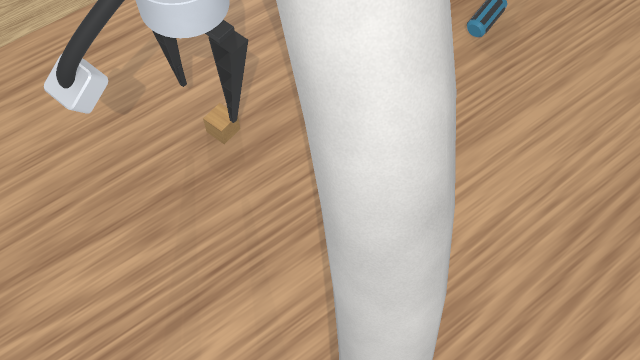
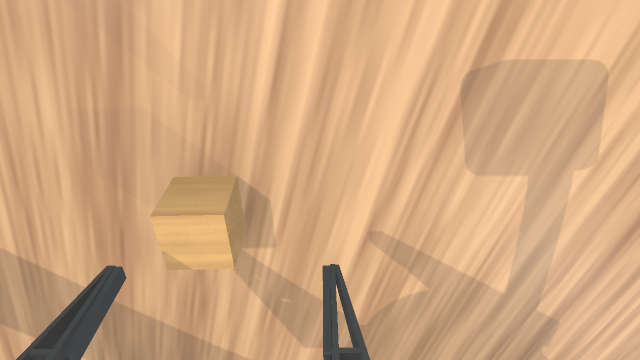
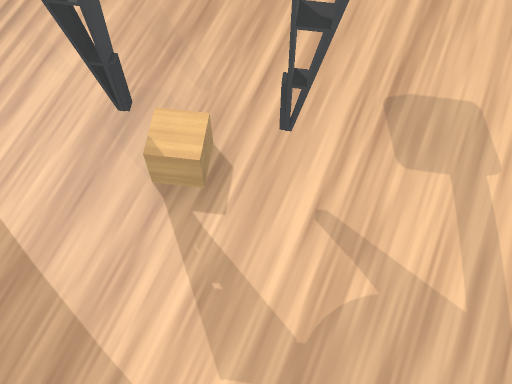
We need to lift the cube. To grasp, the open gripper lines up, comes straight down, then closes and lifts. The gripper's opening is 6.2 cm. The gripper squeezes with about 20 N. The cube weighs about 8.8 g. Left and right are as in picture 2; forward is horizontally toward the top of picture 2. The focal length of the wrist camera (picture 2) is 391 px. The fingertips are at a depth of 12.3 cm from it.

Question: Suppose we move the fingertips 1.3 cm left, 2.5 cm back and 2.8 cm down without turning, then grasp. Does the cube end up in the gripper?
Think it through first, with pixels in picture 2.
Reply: Open fingertips: (139, 264) and (291, 263)
Their height above the table: 1.0 cm
Way in: clear.
Between the pads: nothing. They close 0.9 cm to the side of it.
Answer: No

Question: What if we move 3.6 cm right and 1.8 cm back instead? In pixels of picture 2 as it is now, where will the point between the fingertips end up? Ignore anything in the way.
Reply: (336, 308)

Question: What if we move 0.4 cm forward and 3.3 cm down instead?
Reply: (240, 199)
